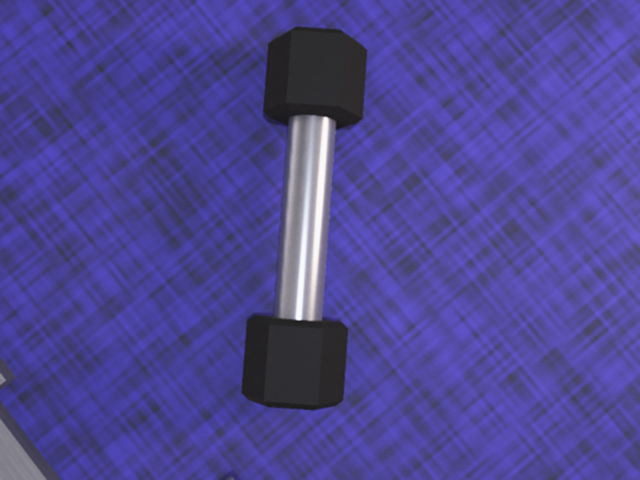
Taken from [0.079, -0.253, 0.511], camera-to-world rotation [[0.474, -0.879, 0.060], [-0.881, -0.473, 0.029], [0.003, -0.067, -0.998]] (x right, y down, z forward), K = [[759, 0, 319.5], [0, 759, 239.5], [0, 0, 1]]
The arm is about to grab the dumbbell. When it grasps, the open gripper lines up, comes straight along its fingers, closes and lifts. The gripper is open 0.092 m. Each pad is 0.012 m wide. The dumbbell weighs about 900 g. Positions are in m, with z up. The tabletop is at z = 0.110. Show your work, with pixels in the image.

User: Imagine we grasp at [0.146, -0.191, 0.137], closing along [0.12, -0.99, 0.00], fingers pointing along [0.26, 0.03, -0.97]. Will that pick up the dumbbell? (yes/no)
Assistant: Open fingertips: [187, 79] and [358, 146]
Their height above the table: 0.027 m
Way in: clear.
The fingers overlap it by 0.013 m from their tips.
They meet a corner or a slope.
That's too steep for friction to hold.
Answer: no
